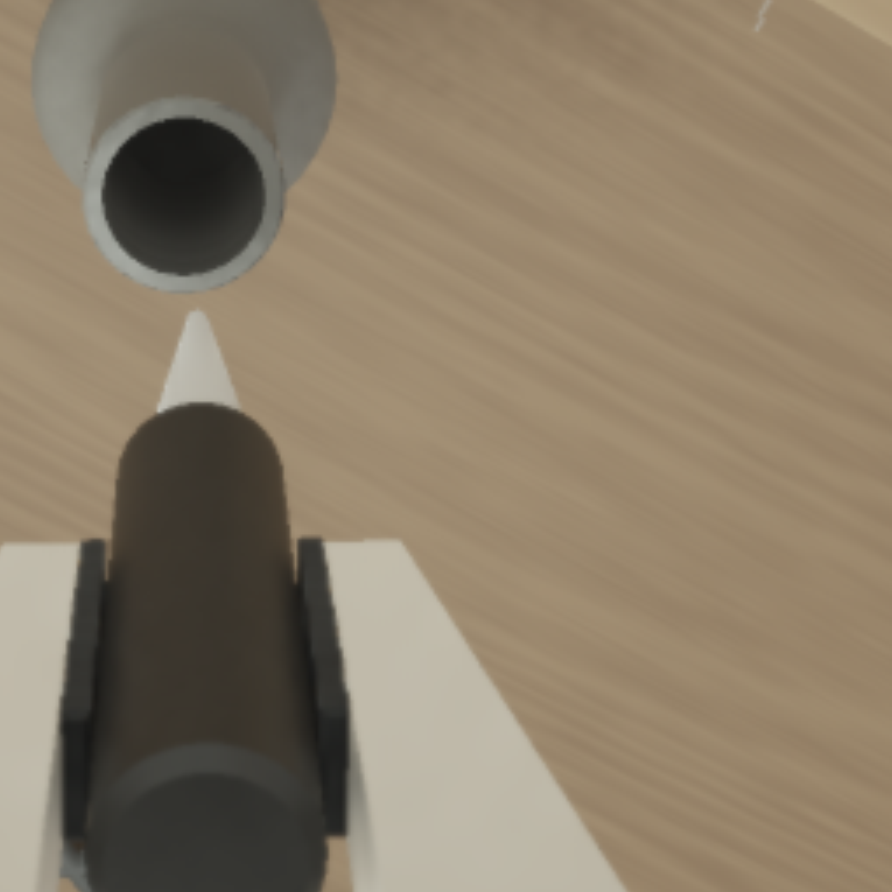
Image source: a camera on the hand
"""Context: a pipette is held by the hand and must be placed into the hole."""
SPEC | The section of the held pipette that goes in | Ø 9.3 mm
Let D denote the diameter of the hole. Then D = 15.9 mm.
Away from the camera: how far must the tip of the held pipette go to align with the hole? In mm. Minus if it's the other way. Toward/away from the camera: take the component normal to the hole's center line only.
-9.5

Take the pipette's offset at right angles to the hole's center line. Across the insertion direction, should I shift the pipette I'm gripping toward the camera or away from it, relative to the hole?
I should shift it toward the camera.

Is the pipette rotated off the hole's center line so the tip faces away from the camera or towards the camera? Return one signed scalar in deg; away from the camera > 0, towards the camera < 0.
0

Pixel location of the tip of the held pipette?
(197, 319)

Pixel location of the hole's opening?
(183, 197)

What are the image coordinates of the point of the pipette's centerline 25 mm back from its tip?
(199, 423)

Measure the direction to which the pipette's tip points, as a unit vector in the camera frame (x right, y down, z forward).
[-0.03, -0.17, 0.98]

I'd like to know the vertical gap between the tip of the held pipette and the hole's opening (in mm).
8.4

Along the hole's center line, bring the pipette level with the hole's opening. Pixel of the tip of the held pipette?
(196, 290)
